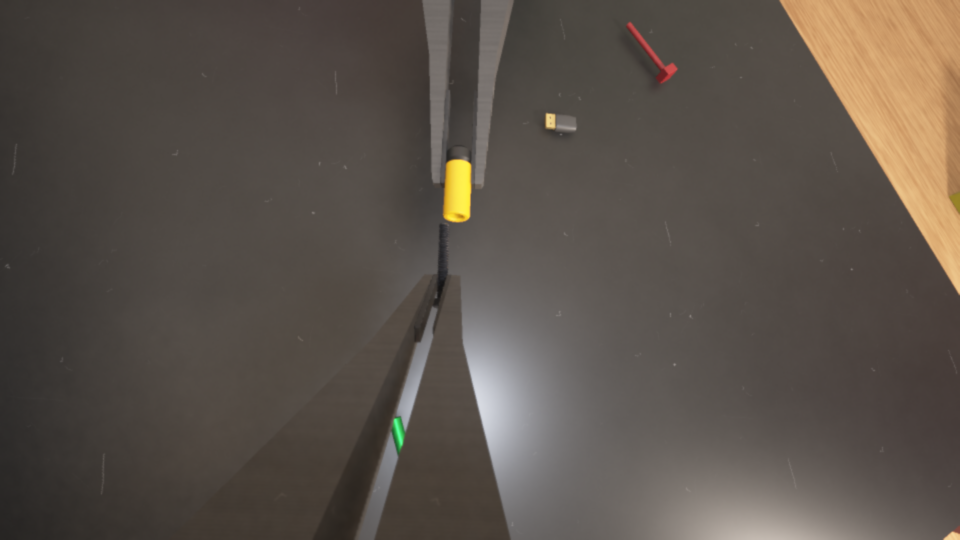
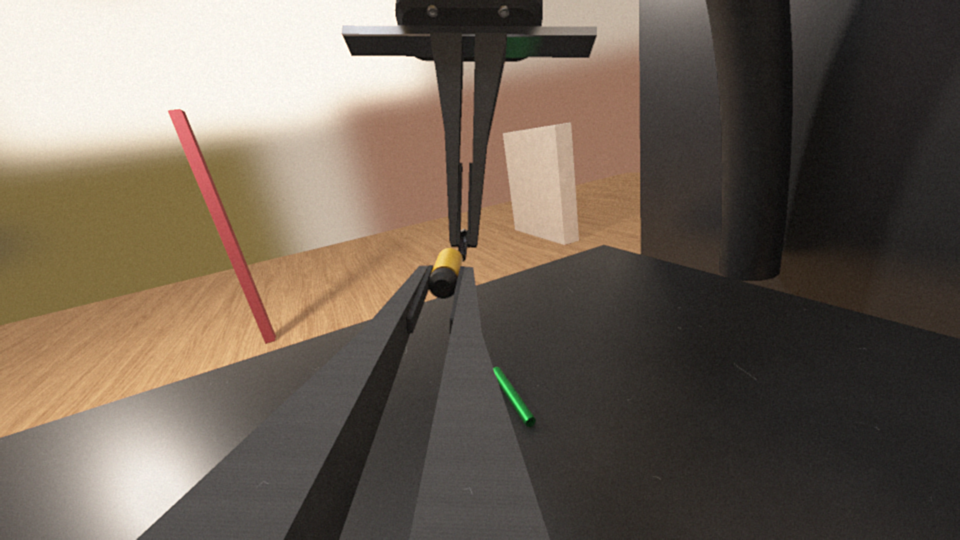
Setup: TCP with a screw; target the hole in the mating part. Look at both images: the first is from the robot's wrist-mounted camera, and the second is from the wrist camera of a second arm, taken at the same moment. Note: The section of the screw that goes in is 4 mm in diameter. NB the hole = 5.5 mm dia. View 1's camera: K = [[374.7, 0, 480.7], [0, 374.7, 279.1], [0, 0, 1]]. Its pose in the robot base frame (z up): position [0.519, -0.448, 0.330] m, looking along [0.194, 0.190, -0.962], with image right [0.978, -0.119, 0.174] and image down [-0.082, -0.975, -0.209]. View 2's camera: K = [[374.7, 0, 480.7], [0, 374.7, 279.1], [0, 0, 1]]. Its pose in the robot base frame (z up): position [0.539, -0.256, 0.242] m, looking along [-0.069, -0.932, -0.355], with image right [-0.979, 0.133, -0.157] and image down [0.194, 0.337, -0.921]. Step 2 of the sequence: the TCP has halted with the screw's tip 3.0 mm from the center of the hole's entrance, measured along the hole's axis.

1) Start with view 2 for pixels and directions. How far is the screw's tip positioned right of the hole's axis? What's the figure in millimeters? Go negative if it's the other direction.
4.2
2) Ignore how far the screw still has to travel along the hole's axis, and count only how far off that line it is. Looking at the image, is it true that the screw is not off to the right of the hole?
No
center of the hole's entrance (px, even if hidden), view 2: (450, 259)
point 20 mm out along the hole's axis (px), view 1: (453, 269)
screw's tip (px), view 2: (461, 257)
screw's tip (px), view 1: (444, 224)
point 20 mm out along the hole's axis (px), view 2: (454, 244)
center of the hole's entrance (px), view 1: (456, 217)
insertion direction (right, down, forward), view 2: [-0.02, 0.37, -0.93]
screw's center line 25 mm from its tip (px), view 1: (442, 290)
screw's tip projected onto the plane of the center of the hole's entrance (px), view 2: (461, 260)
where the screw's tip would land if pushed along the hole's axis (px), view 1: (444, 217)
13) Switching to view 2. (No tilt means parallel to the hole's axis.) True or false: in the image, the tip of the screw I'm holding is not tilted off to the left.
True
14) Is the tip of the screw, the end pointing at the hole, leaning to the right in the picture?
Yes
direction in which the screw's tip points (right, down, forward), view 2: [0.00, 0.40, -0.92]
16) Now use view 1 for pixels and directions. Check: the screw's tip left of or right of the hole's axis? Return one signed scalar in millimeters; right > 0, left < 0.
-4.2
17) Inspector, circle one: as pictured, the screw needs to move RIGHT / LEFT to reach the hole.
Right
